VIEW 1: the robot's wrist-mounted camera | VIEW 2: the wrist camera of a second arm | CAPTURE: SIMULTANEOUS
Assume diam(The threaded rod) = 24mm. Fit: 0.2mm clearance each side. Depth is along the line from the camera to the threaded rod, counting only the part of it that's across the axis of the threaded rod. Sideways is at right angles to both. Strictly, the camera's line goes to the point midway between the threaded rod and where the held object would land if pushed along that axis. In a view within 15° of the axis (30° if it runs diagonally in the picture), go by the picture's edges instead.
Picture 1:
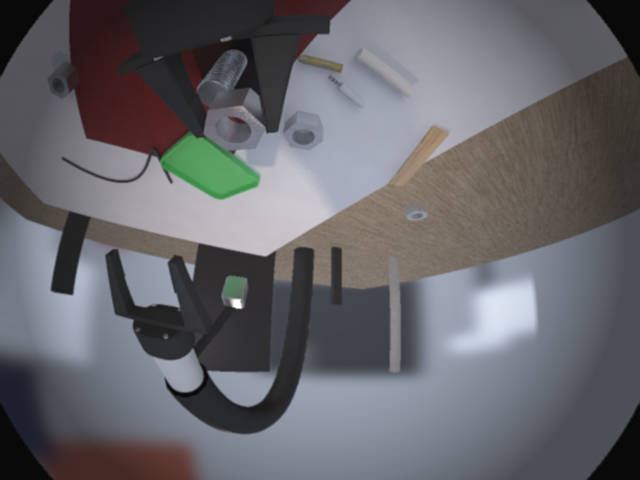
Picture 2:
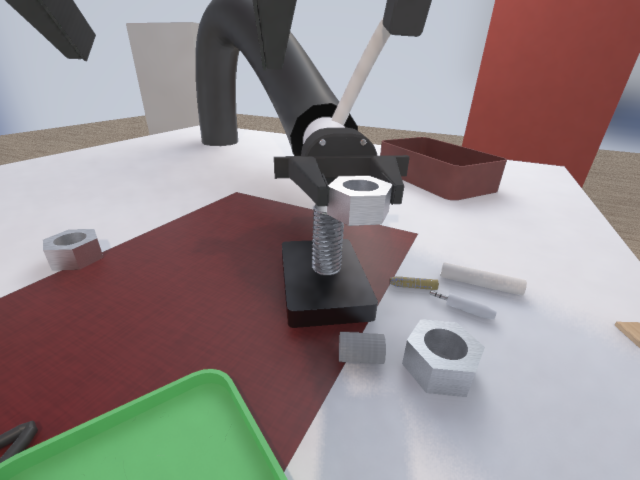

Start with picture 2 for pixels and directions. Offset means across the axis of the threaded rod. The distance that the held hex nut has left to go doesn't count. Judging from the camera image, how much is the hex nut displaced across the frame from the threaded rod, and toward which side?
21 mm toward the right
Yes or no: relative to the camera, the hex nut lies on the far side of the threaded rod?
No
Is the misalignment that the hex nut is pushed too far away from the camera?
No
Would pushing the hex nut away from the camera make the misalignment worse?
No
